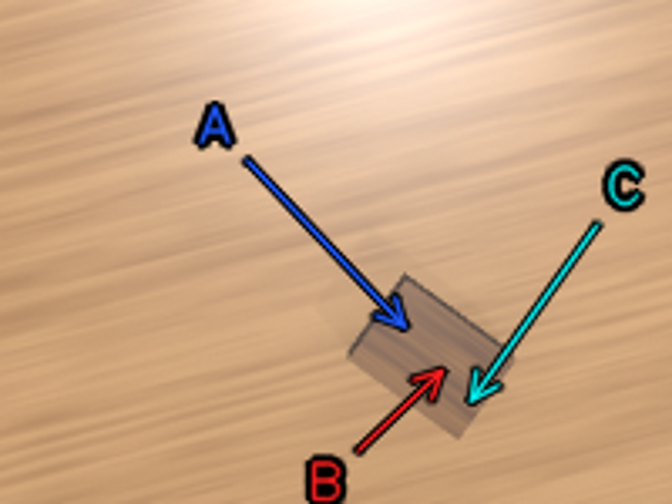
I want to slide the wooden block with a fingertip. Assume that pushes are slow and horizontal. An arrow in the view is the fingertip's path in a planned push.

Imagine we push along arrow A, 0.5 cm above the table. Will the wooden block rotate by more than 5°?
No.
